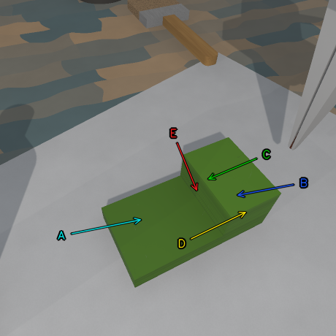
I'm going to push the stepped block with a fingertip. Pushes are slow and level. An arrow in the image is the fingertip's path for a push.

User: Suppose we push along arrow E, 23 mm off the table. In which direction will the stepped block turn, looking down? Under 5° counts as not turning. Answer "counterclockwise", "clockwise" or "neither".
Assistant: neither
